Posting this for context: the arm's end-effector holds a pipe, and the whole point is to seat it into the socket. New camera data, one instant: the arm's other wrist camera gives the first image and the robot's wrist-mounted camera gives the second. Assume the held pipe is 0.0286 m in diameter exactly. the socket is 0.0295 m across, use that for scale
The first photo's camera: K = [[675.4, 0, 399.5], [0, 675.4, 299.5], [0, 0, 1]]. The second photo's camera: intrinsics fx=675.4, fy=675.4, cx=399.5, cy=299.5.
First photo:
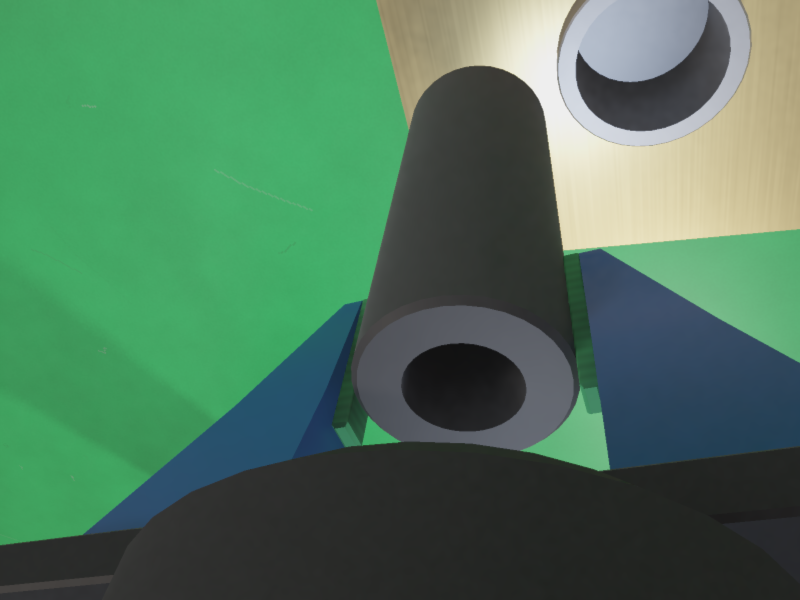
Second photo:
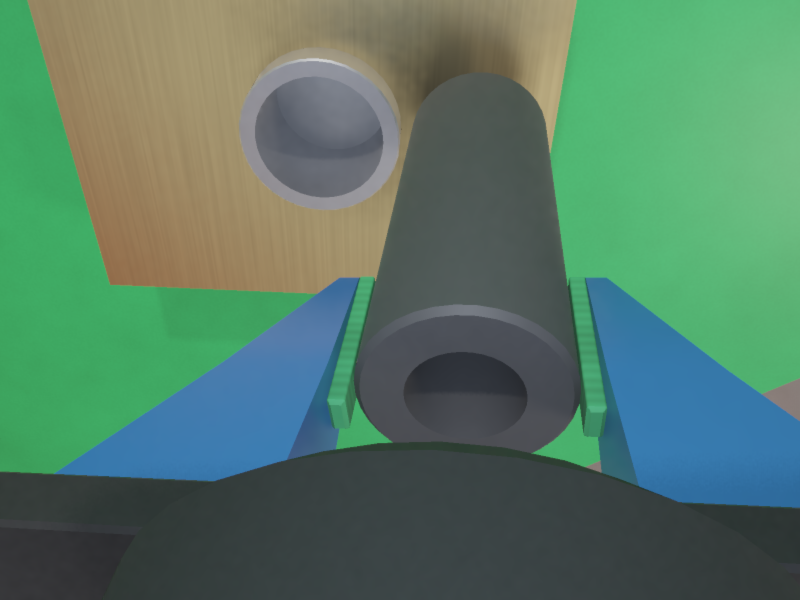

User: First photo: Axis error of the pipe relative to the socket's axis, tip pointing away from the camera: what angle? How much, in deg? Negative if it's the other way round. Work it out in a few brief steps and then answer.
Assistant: If it were straight, the pipe would be seen about 26° from end-on
It's seen about 24° from end-on
Its back end leans 26 - 24 = 2° closer to the camera, so its tip points farther from the camera
Answer: 2
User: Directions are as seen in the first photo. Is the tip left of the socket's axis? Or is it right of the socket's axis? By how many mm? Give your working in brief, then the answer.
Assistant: Tip at [477, 132], socket at [650, 63]
Gap along the axis ≈ 8.2 mm
Pushed straight in, it lands at [481, 115]
Its miss has a component of 169.2 px left
Scale that way ≈ 4.86 px/mm
Offset = 169.2 / 4.86 = 34.8 mm
Answer: 34.8 mm left
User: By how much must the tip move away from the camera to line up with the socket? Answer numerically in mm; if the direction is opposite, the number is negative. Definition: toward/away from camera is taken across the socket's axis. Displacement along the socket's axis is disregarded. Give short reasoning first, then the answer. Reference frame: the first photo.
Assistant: The first photo: tip at [477, 132], socket at [650, 63]
The second photo: tip at [478, 138], socket at [319, 140]
Let g be the gap along the axis, d the offset away from the first photo's camera, and s the offset to the right in the first photo
s ≈ -34.8 mm
In the first photo it looks 1.4 mm out along the axis: 0.38 g + 0.88 d + 0.28 s = 1.4
In the second photo it looks -11.5 mm out along the axis: 0.43 g - 0.88 d + 0.2 s = -11.5
Solving: g = 8.2 mm, d = 9.1 mm
Answer: -9.1
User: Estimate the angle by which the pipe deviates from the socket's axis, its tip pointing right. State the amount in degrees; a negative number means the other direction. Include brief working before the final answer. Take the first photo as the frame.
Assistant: Tip at [477, 132]
50 mm back along its center line: [469, 268]
If it were straight, that would be at [446, 275]
The difference has a component of 23.6 px right
At about 6.36 px/mm, that's 23.6 / 6.36 = 3.7 mm
Its back end leans asin(3.7 / 50) = 4° that way, so its tip points left
Answer: -4
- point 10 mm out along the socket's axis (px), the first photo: [655, 83]
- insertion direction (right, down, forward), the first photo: [0.18, -0.64, 0.75]
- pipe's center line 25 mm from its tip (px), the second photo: [475, 196]
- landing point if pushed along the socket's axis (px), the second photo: [476, 123]
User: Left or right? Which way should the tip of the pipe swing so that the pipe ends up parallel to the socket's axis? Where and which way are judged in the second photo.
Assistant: left
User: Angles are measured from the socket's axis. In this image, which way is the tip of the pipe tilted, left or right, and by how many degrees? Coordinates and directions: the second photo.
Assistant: Right, 4 degrees
